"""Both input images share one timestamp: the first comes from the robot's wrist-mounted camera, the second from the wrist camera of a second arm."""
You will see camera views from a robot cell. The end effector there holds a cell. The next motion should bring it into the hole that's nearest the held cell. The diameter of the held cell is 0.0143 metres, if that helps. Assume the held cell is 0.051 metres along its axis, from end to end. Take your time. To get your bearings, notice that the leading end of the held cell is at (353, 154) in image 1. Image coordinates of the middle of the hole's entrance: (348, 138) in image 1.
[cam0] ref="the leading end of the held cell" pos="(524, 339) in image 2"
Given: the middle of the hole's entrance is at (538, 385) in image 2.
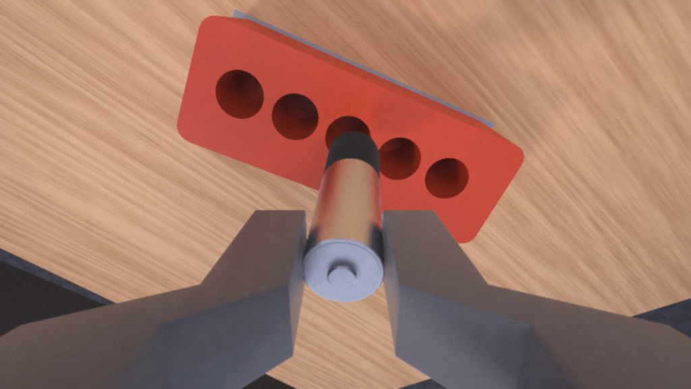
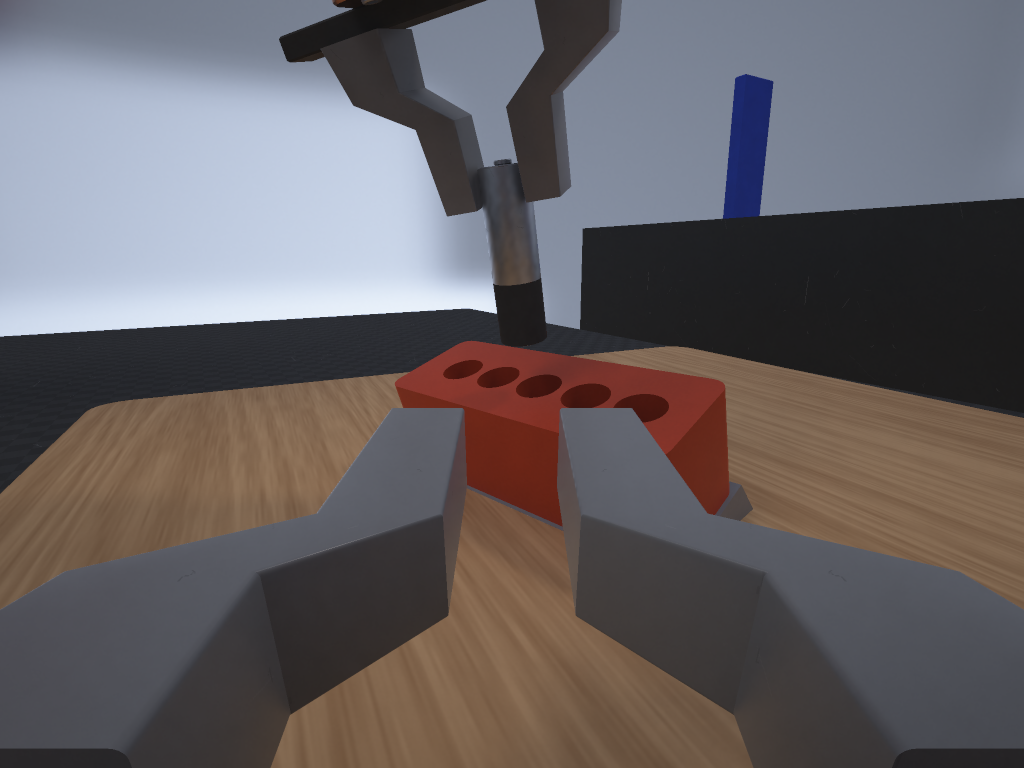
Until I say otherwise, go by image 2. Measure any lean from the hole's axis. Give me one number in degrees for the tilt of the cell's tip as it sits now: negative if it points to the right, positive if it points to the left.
+6°

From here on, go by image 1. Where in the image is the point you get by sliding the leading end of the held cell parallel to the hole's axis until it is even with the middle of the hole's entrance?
(352, 139)

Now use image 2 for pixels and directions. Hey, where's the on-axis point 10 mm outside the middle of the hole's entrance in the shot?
(532, 357)

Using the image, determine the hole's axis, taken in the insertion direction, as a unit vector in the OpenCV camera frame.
[0.21, 0.87, 0.44]

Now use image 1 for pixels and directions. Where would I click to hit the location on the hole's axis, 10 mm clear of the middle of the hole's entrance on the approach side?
(348, 147)

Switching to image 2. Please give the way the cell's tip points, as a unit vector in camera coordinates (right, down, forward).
[0.12, 0.92, 0.38]

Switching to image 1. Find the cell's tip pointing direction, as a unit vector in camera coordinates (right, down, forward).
[0.06, -0.49, 0.87]

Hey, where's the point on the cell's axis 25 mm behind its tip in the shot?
(349, 198)

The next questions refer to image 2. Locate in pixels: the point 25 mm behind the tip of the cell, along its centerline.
(514, 257)

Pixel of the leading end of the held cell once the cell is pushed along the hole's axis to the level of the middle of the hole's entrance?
(534, 385)

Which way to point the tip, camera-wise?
Away from the camera.

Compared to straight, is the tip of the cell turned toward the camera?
Yes

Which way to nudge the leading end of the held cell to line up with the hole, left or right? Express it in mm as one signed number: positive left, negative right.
-1

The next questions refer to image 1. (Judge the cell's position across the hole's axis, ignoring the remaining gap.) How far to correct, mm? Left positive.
1 mm

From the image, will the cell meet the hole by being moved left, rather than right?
Yes
